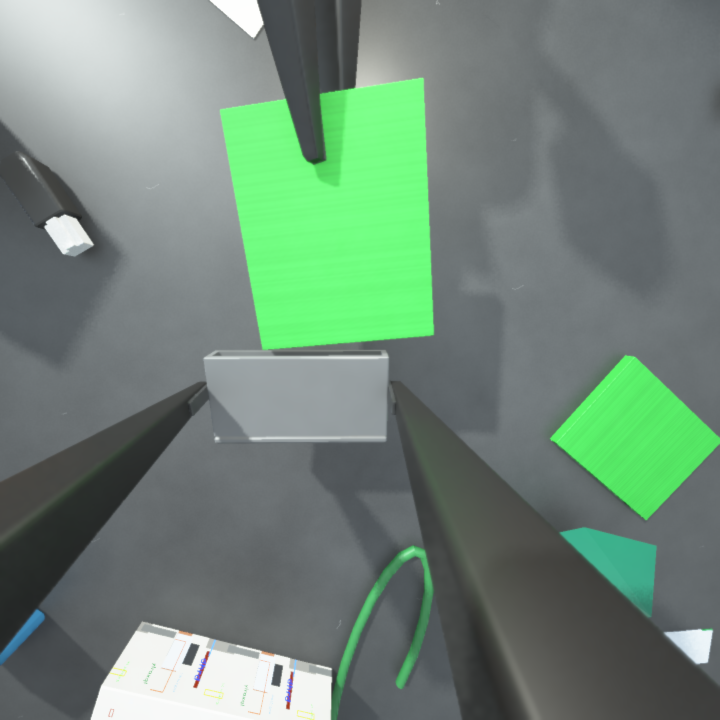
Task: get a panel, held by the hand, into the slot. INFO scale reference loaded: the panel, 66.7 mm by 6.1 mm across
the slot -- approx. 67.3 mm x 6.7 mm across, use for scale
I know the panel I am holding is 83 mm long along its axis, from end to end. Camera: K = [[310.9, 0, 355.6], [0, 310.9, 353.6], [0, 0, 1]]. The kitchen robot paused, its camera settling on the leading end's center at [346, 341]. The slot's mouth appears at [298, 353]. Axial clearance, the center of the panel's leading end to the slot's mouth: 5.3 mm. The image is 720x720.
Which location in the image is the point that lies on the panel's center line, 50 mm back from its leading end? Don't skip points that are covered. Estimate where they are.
[331, 204]

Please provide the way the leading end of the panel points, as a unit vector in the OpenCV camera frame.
[0.10, 0.96, 0.24]

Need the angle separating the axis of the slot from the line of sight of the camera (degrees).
74.7°

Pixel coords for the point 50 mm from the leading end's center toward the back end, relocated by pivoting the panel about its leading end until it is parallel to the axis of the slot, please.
[345, 203]

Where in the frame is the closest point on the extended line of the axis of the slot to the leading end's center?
[298, 340]

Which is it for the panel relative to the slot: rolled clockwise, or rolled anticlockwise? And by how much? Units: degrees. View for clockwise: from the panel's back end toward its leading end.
Clockwise, 4.1°

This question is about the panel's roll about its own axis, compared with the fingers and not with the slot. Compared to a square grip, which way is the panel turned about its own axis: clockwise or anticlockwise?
Anticlockwise

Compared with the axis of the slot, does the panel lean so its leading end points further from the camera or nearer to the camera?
Nearer

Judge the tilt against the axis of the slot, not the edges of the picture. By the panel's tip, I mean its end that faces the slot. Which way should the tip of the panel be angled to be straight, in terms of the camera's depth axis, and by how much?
Away from the camera, 2.1°

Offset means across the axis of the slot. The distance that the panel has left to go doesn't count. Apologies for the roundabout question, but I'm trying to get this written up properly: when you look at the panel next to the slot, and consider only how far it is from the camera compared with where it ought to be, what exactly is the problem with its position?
It's too close to the camera

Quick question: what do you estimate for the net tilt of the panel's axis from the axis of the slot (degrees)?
5.9°
